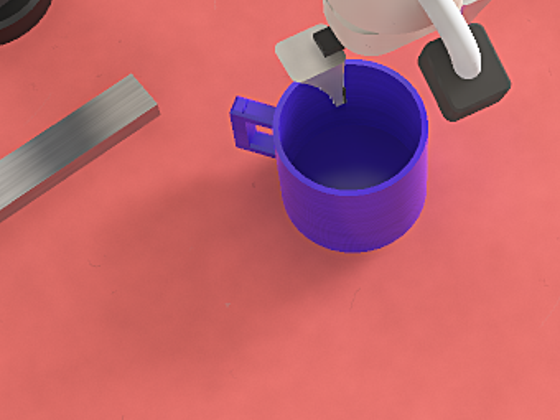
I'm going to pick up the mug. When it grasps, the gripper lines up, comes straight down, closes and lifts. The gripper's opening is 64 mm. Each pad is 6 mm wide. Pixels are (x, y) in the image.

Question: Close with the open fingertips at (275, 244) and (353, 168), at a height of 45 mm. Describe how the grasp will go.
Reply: It's held firmly, and lifts cleanly.
